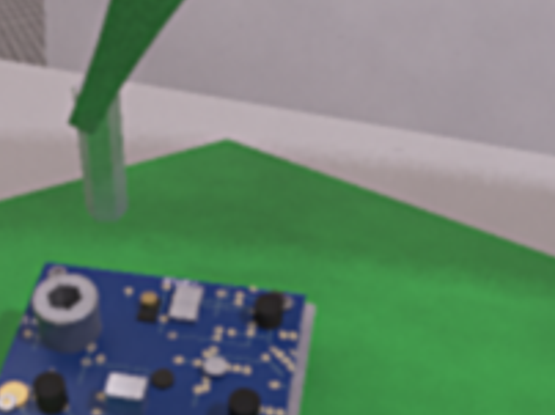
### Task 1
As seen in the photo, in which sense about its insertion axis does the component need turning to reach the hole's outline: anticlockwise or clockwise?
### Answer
clockwise
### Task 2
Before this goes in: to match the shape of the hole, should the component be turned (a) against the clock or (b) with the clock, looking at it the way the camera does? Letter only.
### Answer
b
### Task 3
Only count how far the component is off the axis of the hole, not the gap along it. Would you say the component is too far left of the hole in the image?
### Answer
No
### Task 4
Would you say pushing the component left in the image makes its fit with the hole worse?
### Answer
No
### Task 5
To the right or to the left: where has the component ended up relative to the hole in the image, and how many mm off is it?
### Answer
To the right, 12.7 mm
